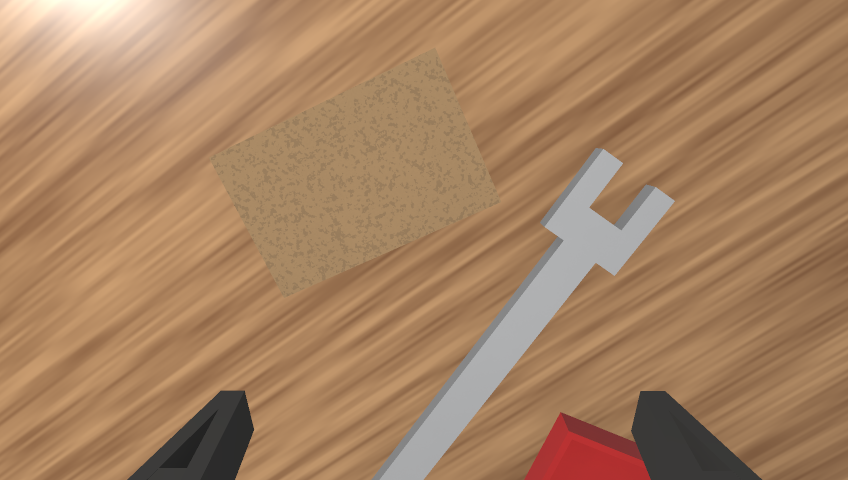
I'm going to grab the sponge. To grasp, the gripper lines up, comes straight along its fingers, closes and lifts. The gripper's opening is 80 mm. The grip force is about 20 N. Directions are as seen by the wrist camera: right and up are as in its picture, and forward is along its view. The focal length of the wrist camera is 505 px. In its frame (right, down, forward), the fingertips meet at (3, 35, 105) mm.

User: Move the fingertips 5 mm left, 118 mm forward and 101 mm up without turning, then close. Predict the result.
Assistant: A finger hits the sponge on the way in.

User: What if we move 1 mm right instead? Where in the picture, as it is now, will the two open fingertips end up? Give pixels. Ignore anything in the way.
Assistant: (255, 410) and (641, 411)

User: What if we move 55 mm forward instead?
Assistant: (309, 351) and (561, 351)

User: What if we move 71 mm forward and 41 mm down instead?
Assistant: (319, 459) and (549, 460)

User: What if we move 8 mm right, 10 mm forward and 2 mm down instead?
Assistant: (301, 404) and (653, 405)

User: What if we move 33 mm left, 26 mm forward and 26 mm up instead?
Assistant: (158, 279) and (463, 277)
